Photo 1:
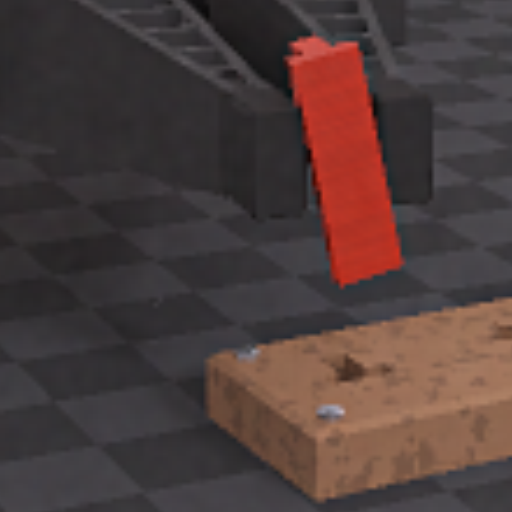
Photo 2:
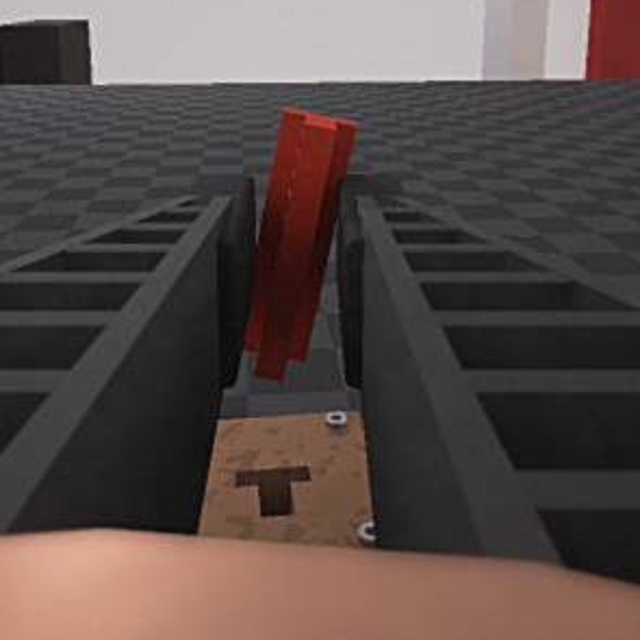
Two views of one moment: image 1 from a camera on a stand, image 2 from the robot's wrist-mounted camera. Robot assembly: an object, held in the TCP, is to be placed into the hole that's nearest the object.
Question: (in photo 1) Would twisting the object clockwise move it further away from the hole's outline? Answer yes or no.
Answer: Yes
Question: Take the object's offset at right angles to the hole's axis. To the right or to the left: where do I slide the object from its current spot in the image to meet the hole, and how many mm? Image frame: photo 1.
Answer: To the left, 2.3 mm
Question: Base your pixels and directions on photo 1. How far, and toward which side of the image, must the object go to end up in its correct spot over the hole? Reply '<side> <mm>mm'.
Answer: left 2.3mm
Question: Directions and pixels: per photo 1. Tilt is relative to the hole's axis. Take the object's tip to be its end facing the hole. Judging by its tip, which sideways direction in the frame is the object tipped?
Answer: Right
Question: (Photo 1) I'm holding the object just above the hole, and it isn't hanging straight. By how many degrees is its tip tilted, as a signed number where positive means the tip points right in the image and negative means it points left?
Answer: 11°
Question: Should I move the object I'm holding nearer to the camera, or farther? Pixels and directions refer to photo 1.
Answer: I should move it farther.
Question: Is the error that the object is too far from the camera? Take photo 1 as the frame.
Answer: No
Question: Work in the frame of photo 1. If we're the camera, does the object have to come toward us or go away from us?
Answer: away from us
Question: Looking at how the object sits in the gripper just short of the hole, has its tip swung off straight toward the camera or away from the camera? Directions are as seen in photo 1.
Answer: Its tip has swung 4° away from the camera.
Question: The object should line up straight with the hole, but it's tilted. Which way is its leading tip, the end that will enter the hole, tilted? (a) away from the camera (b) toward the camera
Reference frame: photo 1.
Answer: a
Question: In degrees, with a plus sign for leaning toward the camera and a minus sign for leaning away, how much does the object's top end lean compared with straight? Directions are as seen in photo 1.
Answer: +4°
